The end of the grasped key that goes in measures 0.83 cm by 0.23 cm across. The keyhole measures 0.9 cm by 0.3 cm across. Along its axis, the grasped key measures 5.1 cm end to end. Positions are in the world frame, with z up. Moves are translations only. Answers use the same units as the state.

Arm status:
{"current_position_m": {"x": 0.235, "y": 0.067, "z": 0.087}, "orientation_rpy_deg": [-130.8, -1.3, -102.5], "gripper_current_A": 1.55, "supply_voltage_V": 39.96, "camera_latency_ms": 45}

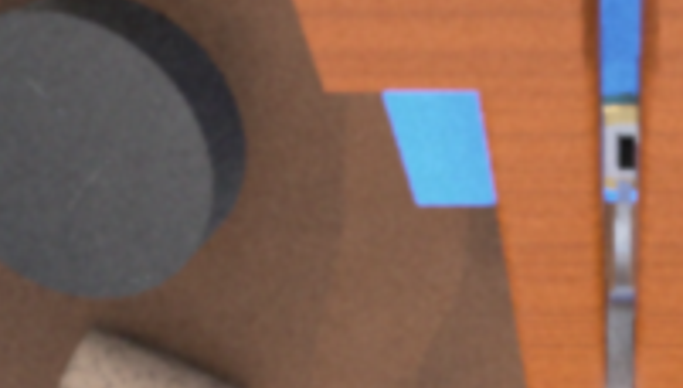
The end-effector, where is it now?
{"x": 0.235, "y": 0.067, "z": 0.087}
